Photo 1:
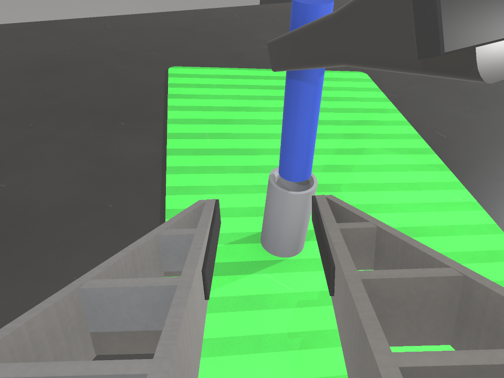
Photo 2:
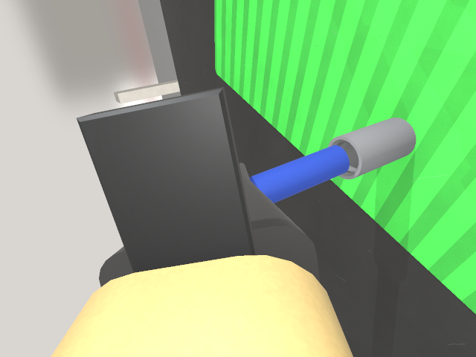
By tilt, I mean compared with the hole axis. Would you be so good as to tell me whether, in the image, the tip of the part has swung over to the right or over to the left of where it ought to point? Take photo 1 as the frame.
It has swung 3.4° over to the right.

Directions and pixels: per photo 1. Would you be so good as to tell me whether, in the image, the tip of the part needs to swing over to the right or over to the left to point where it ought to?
It needs to swing 3.4° over to the left.
